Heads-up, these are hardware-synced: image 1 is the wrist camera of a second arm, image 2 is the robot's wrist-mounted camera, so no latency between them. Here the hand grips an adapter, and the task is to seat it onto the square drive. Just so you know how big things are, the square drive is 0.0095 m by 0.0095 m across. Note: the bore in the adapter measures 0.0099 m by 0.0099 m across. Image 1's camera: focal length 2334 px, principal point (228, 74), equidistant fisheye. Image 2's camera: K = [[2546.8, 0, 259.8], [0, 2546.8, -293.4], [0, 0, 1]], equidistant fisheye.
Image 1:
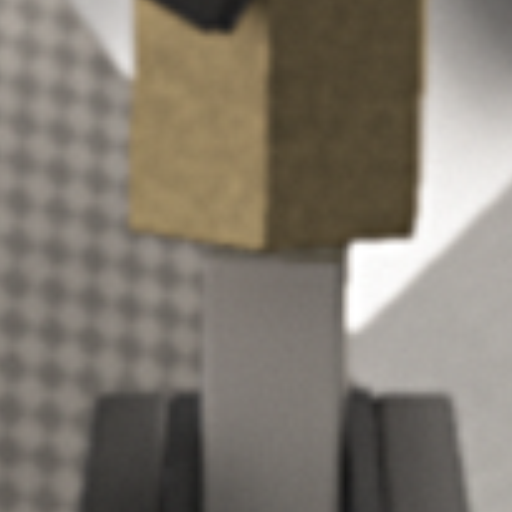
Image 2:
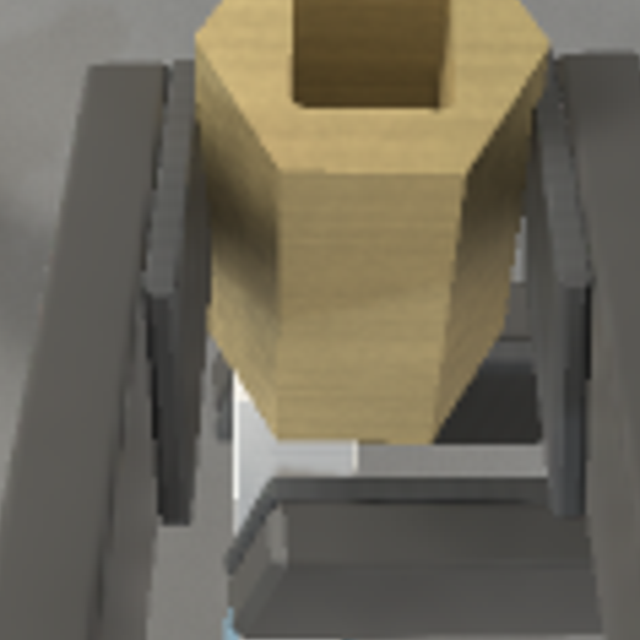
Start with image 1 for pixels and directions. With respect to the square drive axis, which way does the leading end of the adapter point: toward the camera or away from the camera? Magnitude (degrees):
0°
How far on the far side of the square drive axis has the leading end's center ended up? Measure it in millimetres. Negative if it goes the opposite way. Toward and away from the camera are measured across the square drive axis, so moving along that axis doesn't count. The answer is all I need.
-4.0
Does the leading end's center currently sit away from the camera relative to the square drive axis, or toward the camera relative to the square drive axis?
toward
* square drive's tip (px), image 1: (280, 248)
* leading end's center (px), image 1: (280, 223)
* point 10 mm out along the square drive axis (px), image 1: (282, 106)
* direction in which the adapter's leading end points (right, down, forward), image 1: [-0.02, 0.99, 0.11]
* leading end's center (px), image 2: (353, 328)
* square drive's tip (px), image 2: (299, 347)
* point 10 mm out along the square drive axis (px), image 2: (300, 282)
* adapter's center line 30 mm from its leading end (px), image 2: (368, 109)
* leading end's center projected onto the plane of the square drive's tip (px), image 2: (352, 344)
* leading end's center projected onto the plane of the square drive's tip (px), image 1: (279, 259)
